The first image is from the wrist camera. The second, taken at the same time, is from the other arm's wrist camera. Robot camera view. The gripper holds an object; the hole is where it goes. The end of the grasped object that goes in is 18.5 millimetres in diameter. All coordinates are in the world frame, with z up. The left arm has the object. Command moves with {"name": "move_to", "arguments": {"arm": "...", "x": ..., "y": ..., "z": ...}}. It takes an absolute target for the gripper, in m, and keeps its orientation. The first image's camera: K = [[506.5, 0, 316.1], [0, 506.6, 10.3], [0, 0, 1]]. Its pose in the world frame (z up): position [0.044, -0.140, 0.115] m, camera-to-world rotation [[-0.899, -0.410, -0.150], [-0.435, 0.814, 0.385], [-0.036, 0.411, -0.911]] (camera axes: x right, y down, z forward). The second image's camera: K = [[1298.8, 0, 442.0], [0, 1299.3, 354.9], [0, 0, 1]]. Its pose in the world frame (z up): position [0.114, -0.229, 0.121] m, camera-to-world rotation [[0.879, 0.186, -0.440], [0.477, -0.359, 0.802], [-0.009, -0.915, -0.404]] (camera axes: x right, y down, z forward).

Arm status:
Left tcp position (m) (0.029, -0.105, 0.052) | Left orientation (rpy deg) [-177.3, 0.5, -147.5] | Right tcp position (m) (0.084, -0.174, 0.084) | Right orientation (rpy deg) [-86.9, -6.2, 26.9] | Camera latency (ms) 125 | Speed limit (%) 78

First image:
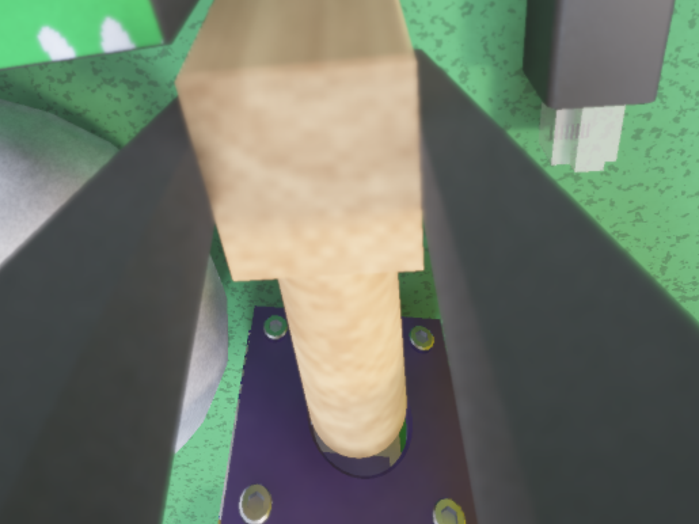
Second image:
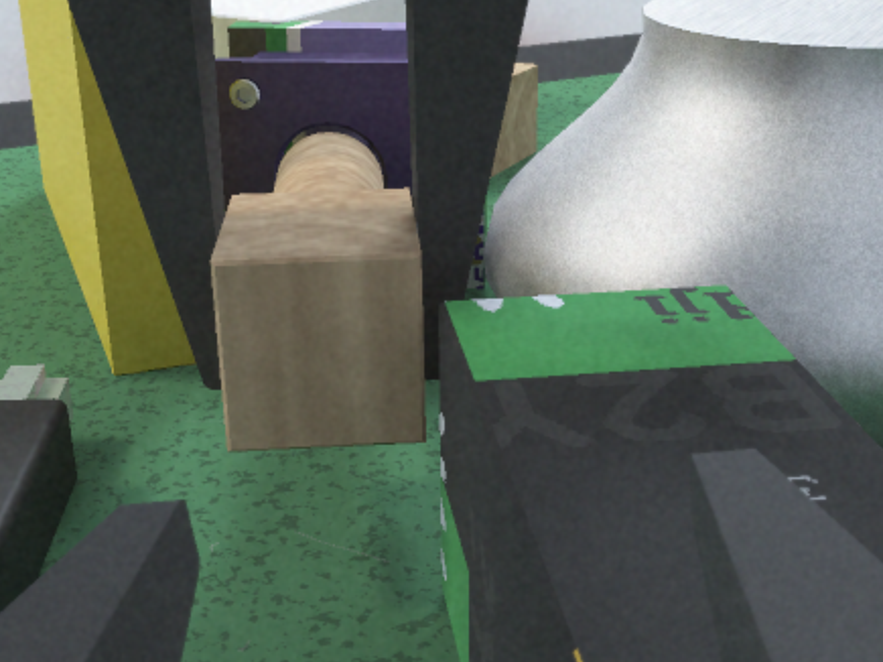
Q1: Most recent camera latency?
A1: 125 ms

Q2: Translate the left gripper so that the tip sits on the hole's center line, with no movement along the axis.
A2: {"name": "move_to", "arguments": {"arm": "left", "x": 0.028, "y": -0.105, "z": 0.051}}
